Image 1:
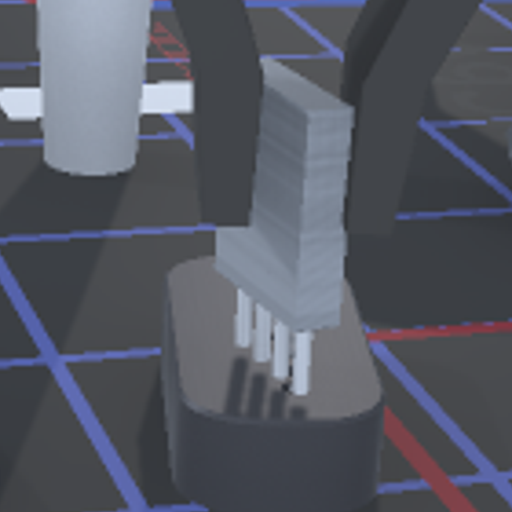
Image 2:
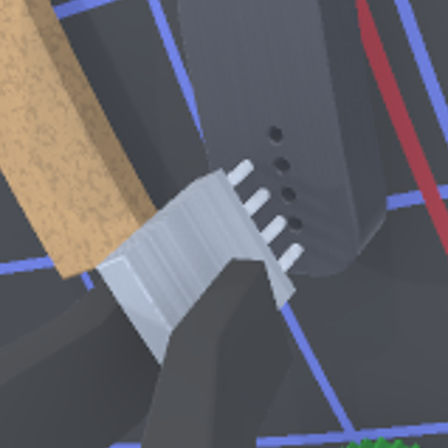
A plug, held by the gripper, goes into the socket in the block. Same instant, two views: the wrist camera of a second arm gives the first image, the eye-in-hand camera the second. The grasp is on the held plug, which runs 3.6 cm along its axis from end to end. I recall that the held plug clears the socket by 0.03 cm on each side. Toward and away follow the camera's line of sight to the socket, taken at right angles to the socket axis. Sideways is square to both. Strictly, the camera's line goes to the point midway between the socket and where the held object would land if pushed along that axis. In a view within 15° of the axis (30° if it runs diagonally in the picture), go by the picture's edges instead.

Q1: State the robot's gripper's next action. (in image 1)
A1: Turn the plug 22° clockwise, as seen from its back end. Move the plug 2 mm right and 5 mm to the far side. Then push it straight in.
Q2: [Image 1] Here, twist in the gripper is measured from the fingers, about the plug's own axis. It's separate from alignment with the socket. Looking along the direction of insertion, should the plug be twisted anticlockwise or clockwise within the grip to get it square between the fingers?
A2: clockwise
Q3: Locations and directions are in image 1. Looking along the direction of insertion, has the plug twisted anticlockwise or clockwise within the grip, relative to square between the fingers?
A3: anticlockwise
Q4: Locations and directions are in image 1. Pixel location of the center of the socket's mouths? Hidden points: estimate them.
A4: x=288, y=362
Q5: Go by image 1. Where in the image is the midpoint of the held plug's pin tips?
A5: x=270, y=366
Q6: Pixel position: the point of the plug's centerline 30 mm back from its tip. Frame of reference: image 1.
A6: x=285, y=135
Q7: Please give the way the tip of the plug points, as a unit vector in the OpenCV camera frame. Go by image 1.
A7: [-0.07, 0.92, 0.39]
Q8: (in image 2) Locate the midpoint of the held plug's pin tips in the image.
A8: x=272, y=207
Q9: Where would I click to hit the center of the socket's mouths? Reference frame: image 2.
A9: x=284, y=180
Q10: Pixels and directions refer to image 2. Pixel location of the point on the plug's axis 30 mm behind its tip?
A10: x=176, y=306
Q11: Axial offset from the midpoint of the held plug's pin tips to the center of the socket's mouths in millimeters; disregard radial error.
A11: 1 mm
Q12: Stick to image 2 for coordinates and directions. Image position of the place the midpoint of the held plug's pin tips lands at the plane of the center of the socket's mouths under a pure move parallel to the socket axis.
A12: x=275, y=204
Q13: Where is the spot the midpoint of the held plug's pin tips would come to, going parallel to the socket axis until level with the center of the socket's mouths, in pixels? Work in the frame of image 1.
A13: x=270, y=375
